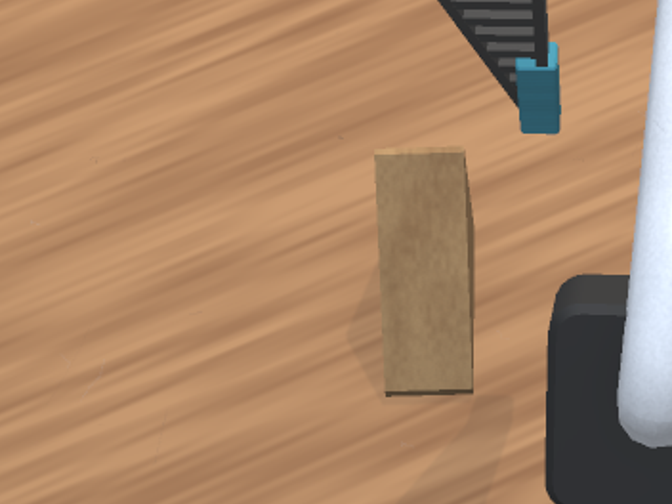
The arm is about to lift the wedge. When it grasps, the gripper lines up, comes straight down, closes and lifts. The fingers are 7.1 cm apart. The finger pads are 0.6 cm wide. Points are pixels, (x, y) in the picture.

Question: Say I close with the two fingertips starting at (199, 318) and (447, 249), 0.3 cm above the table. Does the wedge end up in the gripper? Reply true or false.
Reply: false
